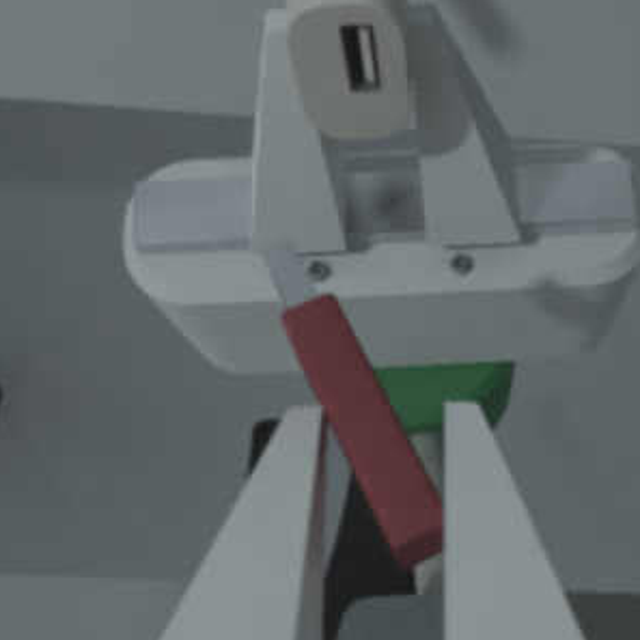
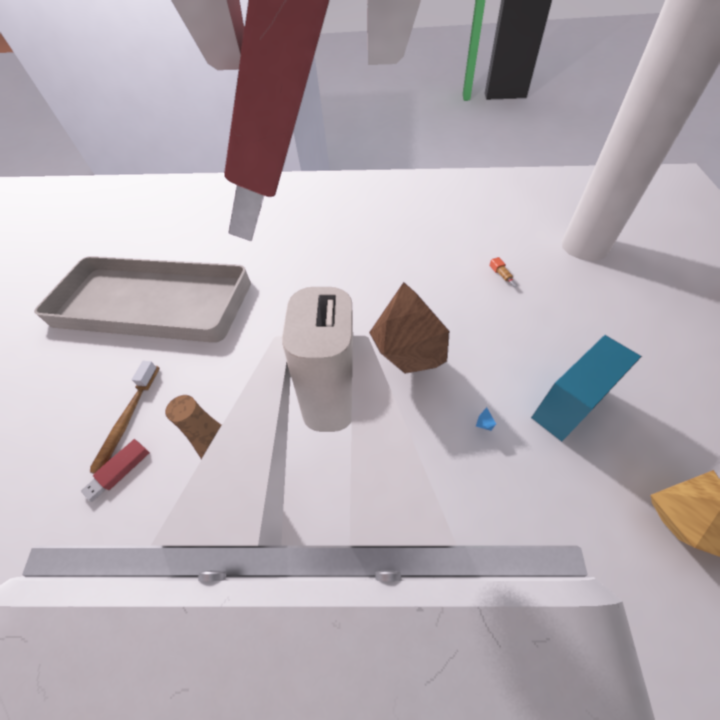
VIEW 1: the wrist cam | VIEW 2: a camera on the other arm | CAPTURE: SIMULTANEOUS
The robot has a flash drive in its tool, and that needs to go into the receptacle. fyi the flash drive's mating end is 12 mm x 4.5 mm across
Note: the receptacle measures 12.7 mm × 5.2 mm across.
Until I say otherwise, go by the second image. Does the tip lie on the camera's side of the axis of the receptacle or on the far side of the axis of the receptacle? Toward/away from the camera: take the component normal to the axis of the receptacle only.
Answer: camera's side
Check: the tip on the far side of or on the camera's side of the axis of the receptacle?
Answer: camera's side
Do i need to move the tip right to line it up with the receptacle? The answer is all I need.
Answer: yes
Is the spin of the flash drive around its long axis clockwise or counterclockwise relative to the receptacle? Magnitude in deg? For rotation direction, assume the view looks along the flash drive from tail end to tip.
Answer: 1° clockwise
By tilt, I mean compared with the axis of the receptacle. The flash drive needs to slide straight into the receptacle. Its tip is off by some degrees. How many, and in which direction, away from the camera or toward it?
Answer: 9 degrees, away from the camera.
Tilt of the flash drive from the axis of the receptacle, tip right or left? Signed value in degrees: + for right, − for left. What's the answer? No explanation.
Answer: -23
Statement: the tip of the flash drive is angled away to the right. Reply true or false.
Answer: false
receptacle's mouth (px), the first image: (361, 60)
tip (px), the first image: (282, 265)
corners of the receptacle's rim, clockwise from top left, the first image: (338, 25), (372, 24), (382, 91), (350, 92)
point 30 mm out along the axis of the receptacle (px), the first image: (361, 211)
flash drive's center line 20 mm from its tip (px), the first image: (336, 372)
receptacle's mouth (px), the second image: (326, 310)
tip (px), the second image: (245, 218)
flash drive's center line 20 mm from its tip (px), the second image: (267, 117)
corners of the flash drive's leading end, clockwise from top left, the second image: (240, 196), (262, 204), (251, 243), (227, 234)
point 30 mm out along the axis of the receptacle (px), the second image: (315, 212)
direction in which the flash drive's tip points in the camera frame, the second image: [-0.41, 0.49, 0.77]
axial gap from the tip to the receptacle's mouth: 33.3 mm
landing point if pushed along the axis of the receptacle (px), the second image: (276, 330)
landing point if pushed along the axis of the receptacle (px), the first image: (290, 100)
